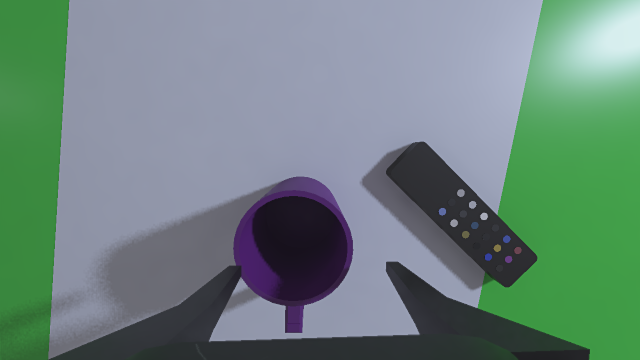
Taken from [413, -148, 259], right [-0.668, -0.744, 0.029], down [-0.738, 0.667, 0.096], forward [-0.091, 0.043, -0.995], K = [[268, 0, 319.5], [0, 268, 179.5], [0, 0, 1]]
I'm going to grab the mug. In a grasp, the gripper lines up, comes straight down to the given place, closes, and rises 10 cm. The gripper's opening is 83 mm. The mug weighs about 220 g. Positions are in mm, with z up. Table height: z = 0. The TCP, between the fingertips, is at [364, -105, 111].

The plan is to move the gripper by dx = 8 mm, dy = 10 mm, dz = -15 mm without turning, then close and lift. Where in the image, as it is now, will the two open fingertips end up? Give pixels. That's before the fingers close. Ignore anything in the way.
[226, 260] and [358, 257]

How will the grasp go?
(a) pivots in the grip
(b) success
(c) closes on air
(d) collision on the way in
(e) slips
b

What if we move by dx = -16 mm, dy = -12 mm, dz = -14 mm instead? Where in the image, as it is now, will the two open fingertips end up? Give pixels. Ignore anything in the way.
[279, 265] and [410, 261]

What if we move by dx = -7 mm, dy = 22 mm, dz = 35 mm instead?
[195, 346] and [379, 340]
